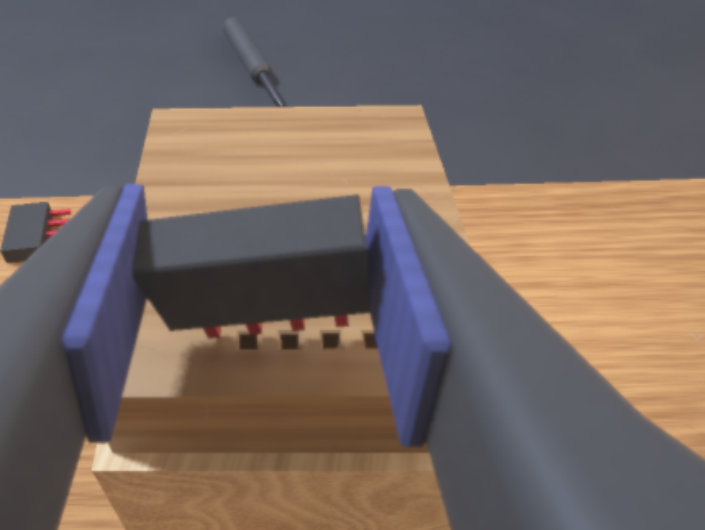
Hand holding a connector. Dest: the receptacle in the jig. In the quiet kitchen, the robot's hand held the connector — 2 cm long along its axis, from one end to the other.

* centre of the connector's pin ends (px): (277, 326)
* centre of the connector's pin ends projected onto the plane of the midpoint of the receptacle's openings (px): (277, 339)
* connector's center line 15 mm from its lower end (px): (254, 259)
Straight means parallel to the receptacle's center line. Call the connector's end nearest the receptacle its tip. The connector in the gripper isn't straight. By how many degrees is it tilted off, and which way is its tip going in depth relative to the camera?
9°, tip away from the camera
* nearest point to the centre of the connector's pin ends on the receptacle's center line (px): (312, 327)
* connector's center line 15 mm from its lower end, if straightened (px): (278, 240)
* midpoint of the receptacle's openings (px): (310, 339)
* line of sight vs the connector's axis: 27 degrees
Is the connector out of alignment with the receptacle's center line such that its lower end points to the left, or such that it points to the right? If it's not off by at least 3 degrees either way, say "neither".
right
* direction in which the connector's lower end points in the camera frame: [0.18, 0.57, 0.80]
